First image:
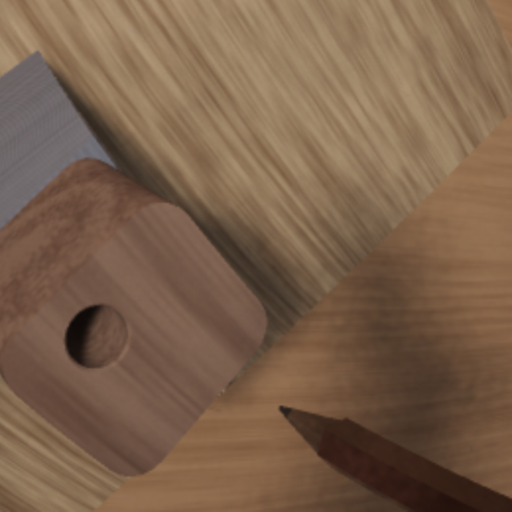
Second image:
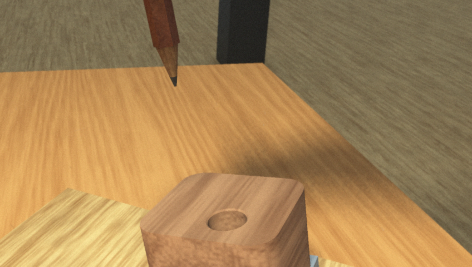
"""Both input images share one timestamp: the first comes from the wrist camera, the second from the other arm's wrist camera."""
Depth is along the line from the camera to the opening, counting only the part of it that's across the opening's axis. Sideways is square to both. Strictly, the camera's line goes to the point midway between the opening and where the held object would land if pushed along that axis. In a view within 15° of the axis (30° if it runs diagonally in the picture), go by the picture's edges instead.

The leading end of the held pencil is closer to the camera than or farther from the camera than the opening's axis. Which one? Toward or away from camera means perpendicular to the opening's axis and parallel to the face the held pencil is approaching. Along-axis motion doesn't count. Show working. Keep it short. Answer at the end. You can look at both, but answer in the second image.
The second image: leading end at [175, 86], opening at [227, 219]
The first image: leading end at [280, 407], opening at [98, 338]
Let g be the gap along the axis, d the offset away from the second image's camera, and s the offset to the right in the second image
s ≈ -12.9 mm
In the second image it looks 57.2 mm out along the axis: 0.86 g + 0.51 d + 0.02 s = 57.2
In the first image it looks -14.2 mm across the axis (down is positive): -0.5 d + 0.87 s = -14.2
Solving: g = 63.3 mm, d = 6.0 mm
Answer: farther
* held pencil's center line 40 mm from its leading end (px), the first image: [428, 491]
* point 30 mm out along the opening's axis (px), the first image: [156, 391]
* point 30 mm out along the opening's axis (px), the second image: [218, 159]
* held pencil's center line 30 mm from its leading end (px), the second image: [160, 13]
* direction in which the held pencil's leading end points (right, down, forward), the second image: [0.16, 0.91, 0.38]
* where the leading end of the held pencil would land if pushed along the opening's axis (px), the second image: [197, 217]
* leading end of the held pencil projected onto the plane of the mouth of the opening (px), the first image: [131, 297]
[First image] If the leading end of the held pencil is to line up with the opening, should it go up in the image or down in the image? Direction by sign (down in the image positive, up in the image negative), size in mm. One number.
+14.3
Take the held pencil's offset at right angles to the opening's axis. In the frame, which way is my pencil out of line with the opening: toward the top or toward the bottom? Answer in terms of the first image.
top
